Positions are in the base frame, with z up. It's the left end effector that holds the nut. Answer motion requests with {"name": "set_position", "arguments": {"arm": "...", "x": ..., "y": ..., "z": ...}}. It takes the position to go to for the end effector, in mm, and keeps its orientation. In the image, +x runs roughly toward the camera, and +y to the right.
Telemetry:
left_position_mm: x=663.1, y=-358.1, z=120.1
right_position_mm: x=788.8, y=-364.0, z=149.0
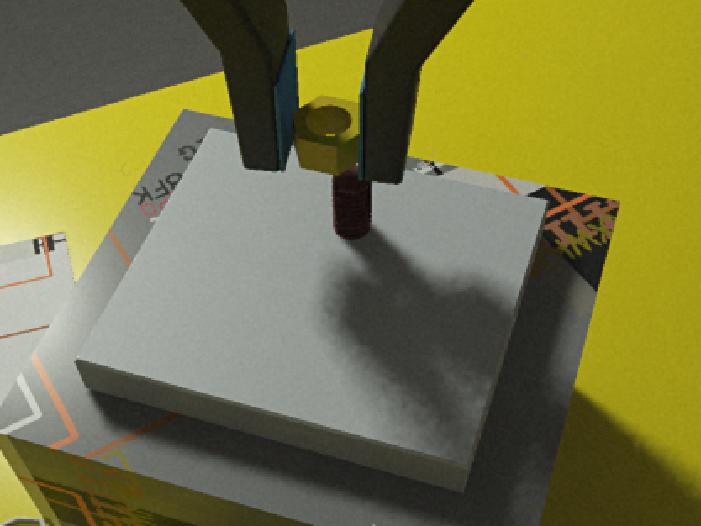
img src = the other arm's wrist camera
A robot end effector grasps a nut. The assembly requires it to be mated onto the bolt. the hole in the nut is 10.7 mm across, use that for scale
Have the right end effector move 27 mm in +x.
{"name": "set_position", "arguments": {"arm": "right", "x": 815.8, "y": -364.0, "z": 149.0}}
